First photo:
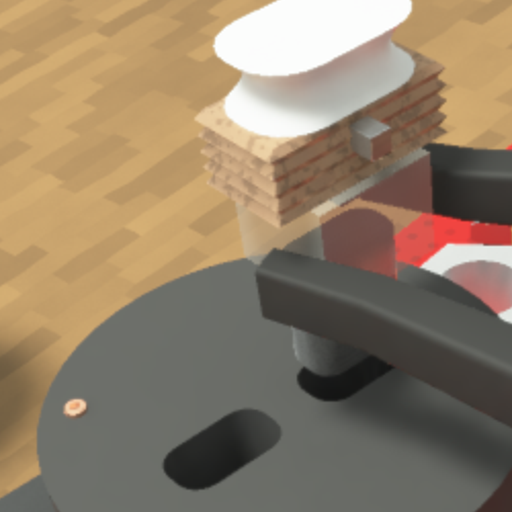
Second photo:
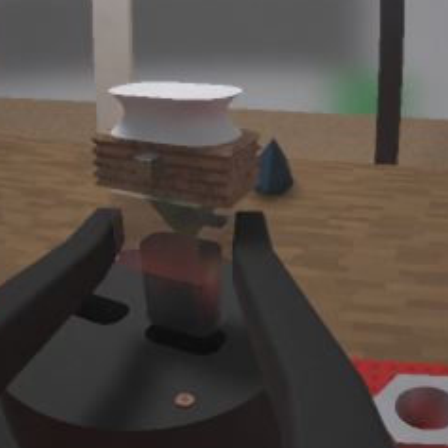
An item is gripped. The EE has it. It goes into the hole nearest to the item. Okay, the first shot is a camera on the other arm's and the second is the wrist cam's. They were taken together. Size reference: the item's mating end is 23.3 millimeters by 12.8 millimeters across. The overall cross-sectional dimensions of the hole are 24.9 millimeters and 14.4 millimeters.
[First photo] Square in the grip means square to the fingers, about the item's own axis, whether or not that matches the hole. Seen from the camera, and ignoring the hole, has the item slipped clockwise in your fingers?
Yes
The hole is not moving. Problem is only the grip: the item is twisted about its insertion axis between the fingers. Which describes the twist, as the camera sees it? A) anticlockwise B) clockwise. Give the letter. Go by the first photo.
B
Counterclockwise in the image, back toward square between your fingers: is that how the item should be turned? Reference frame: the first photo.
Yes
